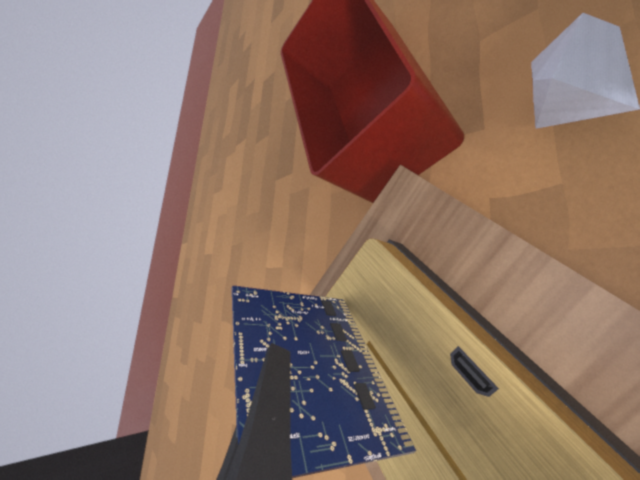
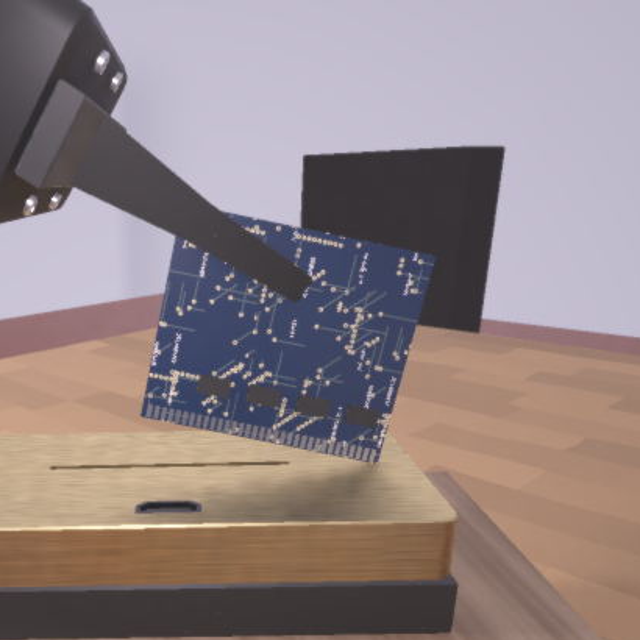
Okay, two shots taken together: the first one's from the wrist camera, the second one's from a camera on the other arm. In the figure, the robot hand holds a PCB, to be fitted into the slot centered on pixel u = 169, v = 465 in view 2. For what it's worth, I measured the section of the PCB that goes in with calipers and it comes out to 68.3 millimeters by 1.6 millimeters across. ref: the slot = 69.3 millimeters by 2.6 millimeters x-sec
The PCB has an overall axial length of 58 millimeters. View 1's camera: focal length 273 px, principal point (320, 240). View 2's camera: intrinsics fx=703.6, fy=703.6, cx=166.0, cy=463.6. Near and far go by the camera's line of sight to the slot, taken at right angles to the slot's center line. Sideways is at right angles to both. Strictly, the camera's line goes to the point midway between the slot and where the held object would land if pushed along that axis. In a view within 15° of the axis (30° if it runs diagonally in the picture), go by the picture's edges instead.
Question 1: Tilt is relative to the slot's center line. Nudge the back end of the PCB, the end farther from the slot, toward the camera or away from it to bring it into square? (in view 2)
Toward the camera

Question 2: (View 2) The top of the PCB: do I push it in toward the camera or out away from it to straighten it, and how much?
In toward the camera, 8.8 degrees

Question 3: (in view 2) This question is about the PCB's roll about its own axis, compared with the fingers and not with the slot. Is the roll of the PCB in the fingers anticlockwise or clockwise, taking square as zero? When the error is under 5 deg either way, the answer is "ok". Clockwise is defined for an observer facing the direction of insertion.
ok

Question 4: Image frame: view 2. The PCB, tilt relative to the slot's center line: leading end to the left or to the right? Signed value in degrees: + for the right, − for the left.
-12.4

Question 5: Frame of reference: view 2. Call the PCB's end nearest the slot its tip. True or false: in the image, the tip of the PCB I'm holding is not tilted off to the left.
False

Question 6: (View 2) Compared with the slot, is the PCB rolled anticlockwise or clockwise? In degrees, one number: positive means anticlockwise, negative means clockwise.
-0.7

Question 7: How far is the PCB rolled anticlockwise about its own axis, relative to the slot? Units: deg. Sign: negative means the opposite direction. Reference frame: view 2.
-0.7
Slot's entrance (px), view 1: (420, 417)
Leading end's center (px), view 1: (371, 358)
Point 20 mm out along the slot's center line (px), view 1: (391, 432)
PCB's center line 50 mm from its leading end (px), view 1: (256, 357)
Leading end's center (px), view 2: (259, 440)
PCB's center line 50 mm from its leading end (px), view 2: (302, 259)
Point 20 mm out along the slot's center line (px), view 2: (167, 398)
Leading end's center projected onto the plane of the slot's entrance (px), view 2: (258, 465)
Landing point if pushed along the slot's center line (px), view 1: (381, 357)

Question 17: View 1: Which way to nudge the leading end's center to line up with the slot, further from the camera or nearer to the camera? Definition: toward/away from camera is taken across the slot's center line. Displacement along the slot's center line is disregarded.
Nearer

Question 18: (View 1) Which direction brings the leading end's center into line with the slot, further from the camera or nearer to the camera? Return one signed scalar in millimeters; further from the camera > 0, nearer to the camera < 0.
-7.4
